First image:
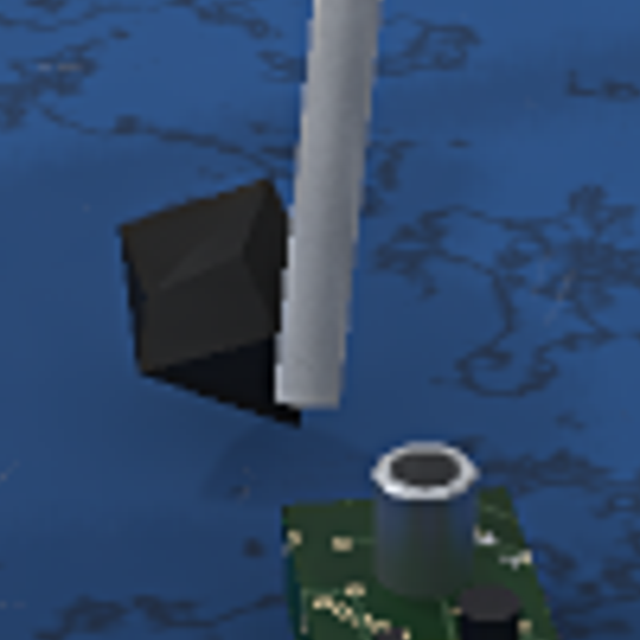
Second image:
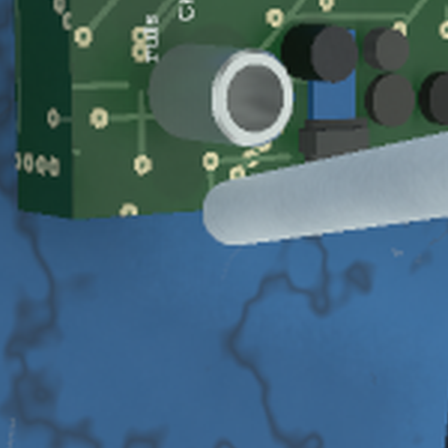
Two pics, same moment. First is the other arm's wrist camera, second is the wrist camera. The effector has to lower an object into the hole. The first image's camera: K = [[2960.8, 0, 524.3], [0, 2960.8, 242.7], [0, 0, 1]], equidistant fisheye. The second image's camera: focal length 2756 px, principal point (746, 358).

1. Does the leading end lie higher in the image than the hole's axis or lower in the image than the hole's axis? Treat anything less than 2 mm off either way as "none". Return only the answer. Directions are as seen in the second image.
Lower
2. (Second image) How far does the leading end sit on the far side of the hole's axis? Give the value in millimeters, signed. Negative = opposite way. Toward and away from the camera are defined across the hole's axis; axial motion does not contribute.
-4.3
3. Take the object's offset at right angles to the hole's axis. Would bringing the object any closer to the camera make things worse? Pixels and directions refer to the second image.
Yes
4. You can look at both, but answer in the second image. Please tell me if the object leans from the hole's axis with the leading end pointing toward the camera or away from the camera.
Away
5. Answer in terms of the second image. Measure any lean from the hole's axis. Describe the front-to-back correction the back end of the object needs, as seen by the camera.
Leaning away from the camera
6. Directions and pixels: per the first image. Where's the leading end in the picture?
(306, 400)
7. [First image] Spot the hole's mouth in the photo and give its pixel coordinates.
(425, 468)
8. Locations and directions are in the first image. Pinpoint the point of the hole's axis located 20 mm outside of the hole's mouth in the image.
(427, 286)
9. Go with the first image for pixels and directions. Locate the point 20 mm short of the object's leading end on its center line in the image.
(327, 195)
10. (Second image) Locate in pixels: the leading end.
(234, 212)
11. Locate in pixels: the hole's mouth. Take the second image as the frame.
(255, 98)
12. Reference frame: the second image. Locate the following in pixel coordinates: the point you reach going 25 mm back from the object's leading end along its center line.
(307, 199)
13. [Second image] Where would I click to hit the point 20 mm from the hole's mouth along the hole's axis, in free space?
(376, 111)
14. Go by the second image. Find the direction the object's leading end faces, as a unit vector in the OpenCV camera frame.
[-0.43, 0.00, 0.90]
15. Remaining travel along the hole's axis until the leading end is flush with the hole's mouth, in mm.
5.0 mm
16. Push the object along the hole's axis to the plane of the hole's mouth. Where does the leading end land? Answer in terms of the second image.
(205, 208)
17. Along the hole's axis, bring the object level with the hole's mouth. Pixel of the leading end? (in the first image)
(307, 444)
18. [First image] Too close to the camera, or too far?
Too far.
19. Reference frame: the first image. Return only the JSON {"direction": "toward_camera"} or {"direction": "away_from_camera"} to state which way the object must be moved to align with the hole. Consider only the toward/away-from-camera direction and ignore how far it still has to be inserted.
{"direction": "toward_camera"}
